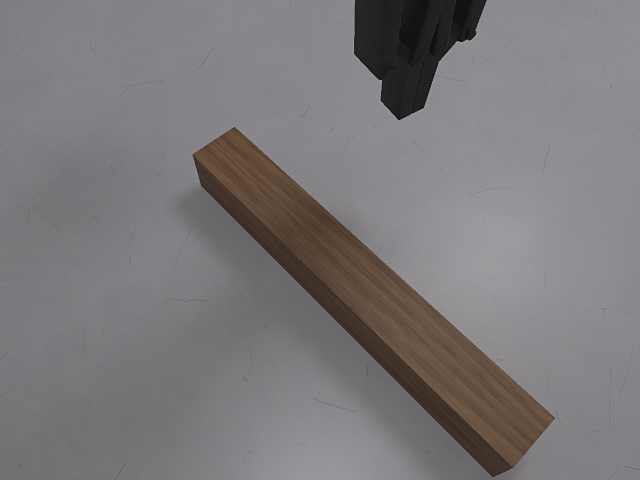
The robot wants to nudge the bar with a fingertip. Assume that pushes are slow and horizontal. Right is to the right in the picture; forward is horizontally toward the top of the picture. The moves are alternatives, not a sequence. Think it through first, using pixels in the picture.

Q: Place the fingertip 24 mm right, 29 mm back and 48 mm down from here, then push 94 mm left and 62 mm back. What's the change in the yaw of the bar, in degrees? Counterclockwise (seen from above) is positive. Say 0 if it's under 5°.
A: Center of mass: [350, 283]
Path: [439, 214] to [245, 329]
Looking along the push, its line passes 7 mm right of the center of mass.
Pushing on the right turns it counterclockwise.
Answer: 19

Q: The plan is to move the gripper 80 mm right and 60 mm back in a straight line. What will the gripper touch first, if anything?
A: Path of the gripper's tip: [402, 103] to [610, 217]
Height above the table: 60 mm to 60 mm
Nothing is in the way.
Answer: Nothing

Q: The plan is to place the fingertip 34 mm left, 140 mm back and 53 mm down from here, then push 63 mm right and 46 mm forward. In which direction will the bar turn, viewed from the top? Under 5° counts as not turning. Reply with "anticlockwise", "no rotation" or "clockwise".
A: Center of mass: [350, 283]
Path: [326, 445] to [464, 340]
Looking along the push, its line passes 51 mm right of the center of mass.
Pushing on the right turns it counterclockwise.
Answer: anticlockwise
